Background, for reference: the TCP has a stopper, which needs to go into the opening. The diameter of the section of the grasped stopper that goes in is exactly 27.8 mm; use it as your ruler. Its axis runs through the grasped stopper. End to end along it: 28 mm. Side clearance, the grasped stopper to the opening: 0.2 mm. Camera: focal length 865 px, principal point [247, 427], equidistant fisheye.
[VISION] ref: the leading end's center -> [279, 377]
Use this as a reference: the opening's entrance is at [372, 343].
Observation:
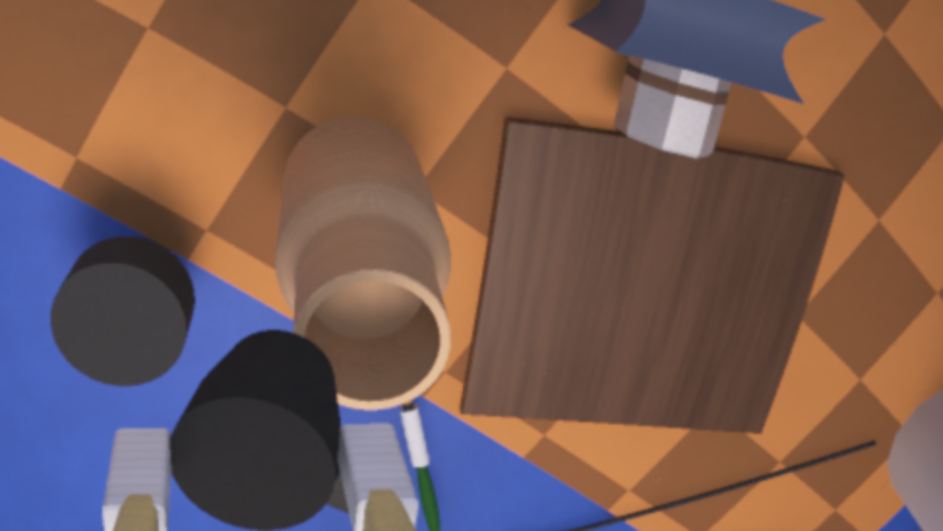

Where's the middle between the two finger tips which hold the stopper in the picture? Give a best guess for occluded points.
[255, 445]
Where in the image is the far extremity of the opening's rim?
[371, 401]
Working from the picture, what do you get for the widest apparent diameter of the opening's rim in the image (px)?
137 px
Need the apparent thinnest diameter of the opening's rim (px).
119 px
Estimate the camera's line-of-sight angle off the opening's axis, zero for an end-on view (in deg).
29°
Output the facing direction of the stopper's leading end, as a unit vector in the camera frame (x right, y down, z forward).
[0.21, -0.60, 0.78]
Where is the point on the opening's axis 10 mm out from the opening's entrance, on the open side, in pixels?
[375, 368]
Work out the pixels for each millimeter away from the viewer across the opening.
4.3
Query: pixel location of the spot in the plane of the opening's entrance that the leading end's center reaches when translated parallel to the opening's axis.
[281, 353]
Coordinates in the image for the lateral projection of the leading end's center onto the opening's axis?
[374, 367]
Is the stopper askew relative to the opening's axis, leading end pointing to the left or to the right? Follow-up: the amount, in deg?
right, 8°
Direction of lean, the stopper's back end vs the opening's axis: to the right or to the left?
left
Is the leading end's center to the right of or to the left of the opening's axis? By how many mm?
left, 18.7 mm
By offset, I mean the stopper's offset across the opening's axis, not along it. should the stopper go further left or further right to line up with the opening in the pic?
further right
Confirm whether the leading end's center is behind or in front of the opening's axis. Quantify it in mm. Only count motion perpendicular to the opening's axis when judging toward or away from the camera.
behind, 2.1 mm
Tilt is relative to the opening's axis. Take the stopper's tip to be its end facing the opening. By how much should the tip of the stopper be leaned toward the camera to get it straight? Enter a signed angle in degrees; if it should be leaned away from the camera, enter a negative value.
-3°
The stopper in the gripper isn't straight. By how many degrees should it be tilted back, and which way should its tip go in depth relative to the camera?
3°, tip away from the camera
